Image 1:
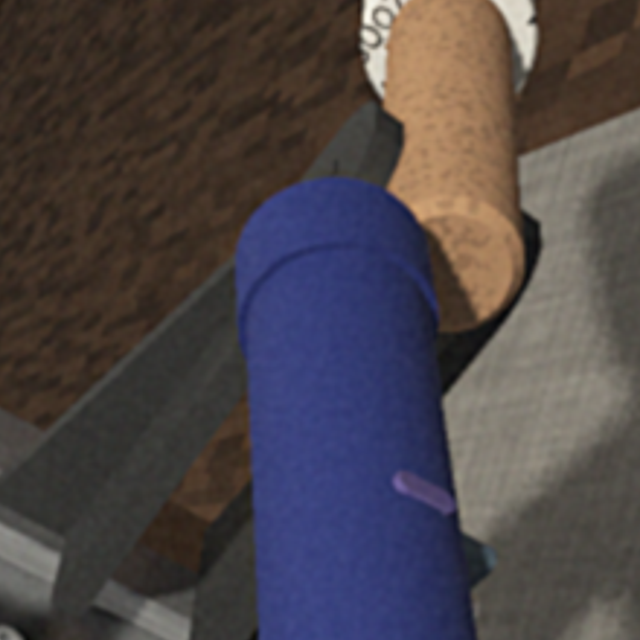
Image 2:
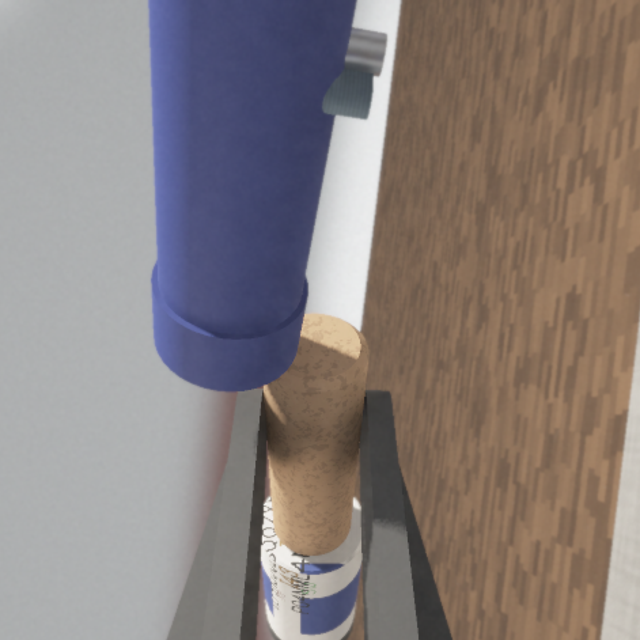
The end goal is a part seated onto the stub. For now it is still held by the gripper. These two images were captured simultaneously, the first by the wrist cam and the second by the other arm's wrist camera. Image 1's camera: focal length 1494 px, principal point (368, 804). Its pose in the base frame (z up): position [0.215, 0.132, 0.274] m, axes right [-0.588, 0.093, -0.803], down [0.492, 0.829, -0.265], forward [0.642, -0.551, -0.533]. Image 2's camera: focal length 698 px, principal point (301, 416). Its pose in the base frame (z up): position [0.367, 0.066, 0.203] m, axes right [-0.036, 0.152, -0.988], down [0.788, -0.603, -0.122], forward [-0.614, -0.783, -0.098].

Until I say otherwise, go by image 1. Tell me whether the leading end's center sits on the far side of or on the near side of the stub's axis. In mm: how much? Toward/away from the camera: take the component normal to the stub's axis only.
Near side, 4.0 mm

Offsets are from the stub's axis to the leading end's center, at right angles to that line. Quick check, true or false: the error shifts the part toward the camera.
True

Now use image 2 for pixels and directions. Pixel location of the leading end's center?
(226, 336)

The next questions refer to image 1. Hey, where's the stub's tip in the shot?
(449, 273)

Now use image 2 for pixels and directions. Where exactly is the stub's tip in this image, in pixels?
(315, 345)

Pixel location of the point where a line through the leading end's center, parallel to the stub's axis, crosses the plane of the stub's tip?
(230, 362)

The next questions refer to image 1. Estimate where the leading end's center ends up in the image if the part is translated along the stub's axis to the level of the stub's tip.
(335, 235)

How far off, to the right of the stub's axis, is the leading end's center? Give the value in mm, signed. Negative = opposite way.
-13.3

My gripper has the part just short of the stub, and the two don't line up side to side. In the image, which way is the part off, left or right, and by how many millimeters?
Left, 13.3 mm

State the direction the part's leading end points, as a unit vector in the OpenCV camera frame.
[-0.07, -0.83, 0.55]

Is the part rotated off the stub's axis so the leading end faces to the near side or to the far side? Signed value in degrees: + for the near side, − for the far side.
5.3

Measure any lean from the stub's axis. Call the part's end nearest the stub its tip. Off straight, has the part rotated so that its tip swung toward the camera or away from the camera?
Toward the camera

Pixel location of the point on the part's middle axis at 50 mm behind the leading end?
(364, 603)

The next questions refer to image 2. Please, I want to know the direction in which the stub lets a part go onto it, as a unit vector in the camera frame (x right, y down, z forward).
[0.00, 0.61, 0.79]

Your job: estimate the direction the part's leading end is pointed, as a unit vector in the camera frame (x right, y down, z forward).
[-0.14, 0.59, 0.79]

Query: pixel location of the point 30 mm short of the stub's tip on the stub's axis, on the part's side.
(317, 179)

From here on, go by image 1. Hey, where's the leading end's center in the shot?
(332, 263)

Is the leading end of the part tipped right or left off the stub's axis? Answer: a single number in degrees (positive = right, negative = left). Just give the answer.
-6.3

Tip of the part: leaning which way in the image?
Left

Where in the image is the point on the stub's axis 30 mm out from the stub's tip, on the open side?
(448, 434)
